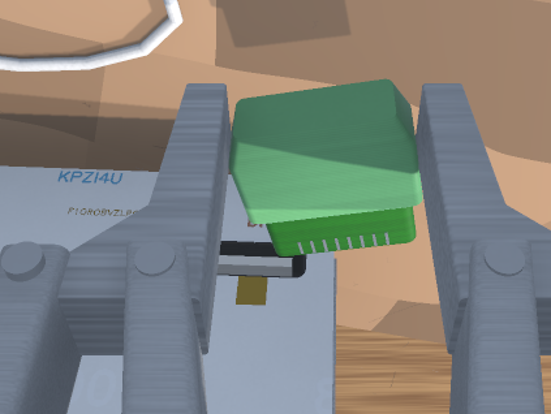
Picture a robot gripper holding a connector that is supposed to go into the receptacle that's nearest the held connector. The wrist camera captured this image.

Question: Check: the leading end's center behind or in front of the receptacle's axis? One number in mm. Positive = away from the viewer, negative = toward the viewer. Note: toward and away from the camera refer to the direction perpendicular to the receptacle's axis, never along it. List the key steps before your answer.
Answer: Leading end at (344, 233), receptacle at (245, 258)
Gap along the axis ≈ 28.3 mm
Pushed straight in, it lands at (337, 310)
Its miss has a component of 52.9 px toward the viewer
Scale that way ≈ 4.12 px/mm
Offset = 52.9 / 4.12 = 12.8 mm
Answer: -12.8

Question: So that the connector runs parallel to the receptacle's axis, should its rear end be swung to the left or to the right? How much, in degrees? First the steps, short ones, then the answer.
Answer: Leading end at (344, 233)
30 mm back along its center line: (315, 117)
If it were straight, that would be at (355, 119)
The difference has a component of 38.9 px to the left
At about 6.57 px/mm, that's 38.9 / 6.57 = 5.9 mm
Its rear end leans asin(5.9 / 30) = 11° that way, so its leading end points to the right
Answer: 11° right

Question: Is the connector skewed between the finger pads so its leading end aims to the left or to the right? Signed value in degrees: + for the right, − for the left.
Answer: 10

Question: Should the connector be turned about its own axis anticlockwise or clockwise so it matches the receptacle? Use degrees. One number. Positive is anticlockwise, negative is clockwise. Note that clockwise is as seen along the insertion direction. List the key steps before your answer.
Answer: Across its leading end, its midline runs from (275, 241) to (415, 225)
Matched to the receptacle, that would run from (275, 238) to (415, 227)
So it's rolled about 2° anticlockwise
Answer: -2

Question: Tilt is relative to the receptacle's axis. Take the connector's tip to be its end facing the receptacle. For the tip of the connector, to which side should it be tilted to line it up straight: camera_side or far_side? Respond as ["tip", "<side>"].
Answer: ["tip", "far_side"]

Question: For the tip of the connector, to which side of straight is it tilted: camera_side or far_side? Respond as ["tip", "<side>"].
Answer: ["tip", "camera_side"]

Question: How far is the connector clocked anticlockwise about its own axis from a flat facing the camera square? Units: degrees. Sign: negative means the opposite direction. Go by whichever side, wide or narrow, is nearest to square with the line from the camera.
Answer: -9

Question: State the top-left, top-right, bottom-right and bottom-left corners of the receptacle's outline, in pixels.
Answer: (189, 240), (305, 245), (304, 277), (183, 272)

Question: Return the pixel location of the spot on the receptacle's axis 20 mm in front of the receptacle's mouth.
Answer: (241, 204)

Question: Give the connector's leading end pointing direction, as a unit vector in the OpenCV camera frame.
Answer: [0.18, 0.70, 0.69]

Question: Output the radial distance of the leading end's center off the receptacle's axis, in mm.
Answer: 23.5
